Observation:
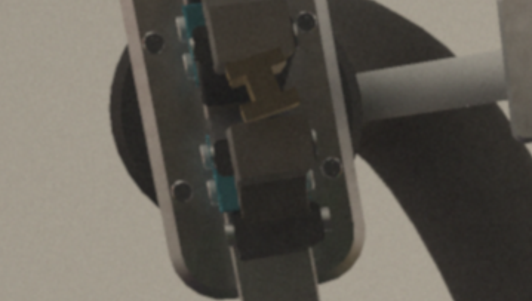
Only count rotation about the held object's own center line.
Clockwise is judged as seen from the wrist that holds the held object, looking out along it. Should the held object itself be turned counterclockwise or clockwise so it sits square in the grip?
counterclockwise
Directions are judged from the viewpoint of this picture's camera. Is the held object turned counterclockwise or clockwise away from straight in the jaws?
counterclockwise
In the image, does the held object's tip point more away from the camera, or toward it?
toward
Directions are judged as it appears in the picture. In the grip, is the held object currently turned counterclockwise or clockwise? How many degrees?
counterclockwise, 11°
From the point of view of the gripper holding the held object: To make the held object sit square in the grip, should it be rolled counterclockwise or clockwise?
counterclockwise
